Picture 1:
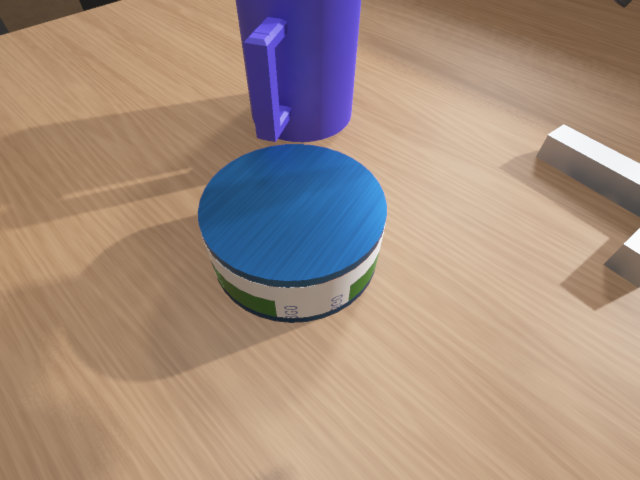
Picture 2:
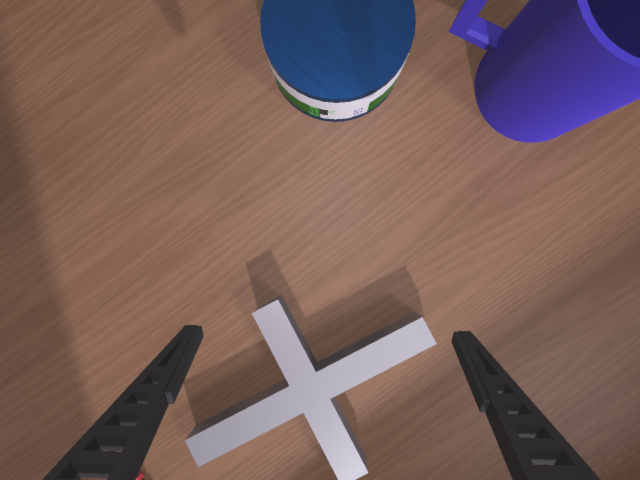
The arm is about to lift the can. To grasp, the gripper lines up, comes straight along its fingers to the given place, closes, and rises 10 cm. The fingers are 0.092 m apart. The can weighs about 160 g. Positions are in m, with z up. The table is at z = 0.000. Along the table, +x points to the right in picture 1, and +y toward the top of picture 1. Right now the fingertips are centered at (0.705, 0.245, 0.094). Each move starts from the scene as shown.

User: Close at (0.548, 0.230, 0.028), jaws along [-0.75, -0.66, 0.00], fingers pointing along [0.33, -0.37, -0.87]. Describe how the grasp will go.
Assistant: It's held firmly, and lifts cleanly.

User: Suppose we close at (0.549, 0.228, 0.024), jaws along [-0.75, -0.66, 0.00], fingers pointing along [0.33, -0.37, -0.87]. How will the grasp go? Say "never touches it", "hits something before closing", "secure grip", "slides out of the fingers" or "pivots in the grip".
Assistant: secure grip

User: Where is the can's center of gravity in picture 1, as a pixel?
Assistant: (294, 227)

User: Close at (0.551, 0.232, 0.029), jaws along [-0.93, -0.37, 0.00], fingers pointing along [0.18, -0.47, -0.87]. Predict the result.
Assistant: It's held firmly, and lifts cleanly.

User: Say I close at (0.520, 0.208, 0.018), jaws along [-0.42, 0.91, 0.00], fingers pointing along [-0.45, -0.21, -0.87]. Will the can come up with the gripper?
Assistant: No.

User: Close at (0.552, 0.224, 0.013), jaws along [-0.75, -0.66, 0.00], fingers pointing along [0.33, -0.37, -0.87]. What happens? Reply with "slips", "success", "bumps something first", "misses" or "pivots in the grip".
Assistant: success
